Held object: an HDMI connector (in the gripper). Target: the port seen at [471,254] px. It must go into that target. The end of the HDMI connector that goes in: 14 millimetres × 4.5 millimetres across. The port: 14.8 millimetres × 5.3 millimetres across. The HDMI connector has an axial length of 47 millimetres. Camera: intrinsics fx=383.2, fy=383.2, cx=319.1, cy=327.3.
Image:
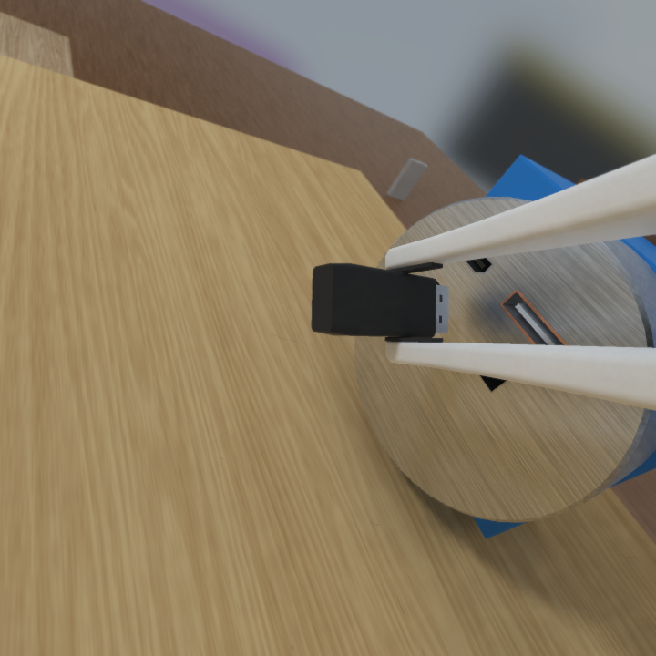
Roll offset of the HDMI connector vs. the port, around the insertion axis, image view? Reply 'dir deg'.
cw 40
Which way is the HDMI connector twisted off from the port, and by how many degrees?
Clockwise, 40°
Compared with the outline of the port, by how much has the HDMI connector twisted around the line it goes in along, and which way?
Clockwise, 40°.
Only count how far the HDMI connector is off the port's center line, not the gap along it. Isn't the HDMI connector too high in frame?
No
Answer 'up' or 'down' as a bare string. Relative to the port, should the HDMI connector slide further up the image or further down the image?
up
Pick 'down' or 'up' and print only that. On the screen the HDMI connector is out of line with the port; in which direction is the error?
down
